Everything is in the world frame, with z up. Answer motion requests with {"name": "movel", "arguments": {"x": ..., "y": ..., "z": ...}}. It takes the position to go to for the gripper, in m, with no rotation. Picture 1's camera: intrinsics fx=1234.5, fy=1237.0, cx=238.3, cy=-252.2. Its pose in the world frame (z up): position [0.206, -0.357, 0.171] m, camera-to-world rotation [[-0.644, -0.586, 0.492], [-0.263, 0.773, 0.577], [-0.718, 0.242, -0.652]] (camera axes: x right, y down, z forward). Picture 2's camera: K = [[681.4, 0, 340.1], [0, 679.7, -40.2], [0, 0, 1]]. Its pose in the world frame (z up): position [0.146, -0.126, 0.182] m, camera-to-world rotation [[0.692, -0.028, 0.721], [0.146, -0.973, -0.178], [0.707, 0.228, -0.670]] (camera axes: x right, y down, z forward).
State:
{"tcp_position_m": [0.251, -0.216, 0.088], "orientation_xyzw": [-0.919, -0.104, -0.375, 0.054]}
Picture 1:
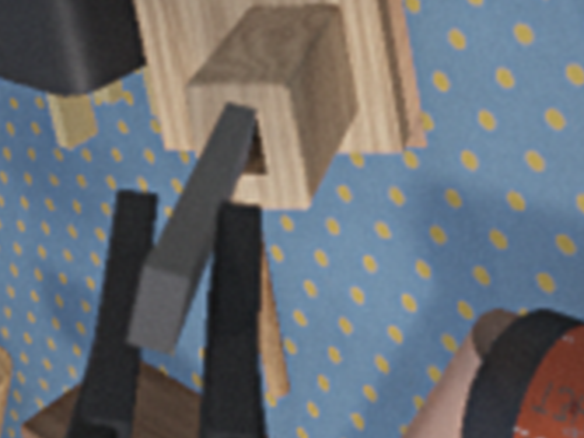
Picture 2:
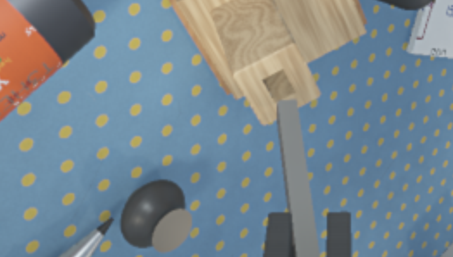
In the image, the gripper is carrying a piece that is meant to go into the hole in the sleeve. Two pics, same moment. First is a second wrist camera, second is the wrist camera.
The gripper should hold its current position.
{"name": "movel", "arguments": {"x": 0.251, "y": -0.216, "z": 0.088}}
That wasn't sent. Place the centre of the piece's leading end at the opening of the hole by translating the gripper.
{"name": "movel", "arguments": {"x": 0.250, "y": -0.211, "z": 0.085}}
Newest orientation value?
[-0.919, -0.104, -0.375, 0.054]
